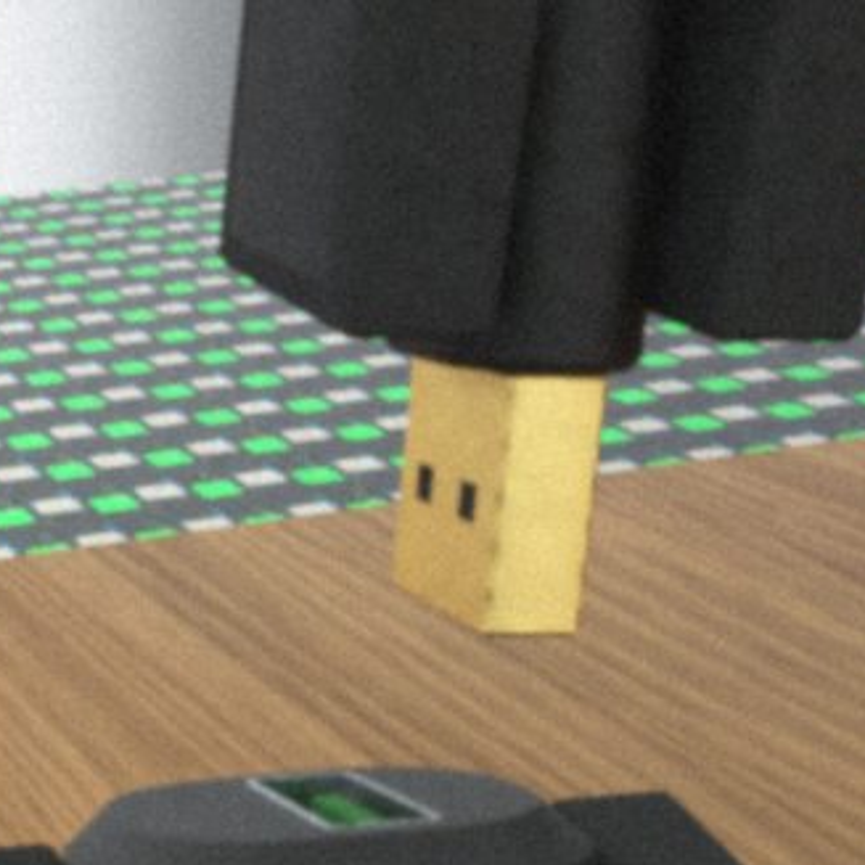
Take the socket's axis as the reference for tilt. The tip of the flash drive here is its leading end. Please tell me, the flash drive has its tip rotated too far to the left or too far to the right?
Too far to the left.
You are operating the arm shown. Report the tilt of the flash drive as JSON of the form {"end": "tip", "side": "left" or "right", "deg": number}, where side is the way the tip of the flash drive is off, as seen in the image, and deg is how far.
{"end": "tip", "side": "left", "deg": 7}
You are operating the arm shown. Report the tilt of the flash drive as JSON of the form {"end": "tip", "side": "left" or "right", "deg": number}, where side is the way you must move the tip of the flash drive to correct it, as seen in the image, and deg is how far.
{"end": "tip", "side": "right", "deg": 7}
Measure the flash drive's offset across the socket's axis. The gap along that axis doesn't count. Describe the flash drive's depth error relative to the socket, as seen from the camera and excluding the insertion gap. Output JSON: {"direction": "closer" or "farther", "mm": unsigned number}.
{"direction": "farther", "mm": 5.3}
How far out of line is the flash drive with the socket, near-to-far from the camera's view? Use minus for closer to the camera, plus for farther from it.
+5.3 mm
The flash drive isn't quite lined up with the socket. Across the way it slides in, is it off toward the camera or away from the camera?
away
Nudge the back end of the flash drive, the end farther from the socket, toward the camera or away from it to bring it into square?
Away from it
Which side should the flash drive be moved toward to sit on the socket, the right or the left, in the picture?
left
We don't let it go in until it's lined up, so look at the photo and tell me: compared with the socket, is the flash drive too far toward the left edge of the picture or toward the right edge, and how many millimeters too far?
Toward the right edge, 6.7 mm
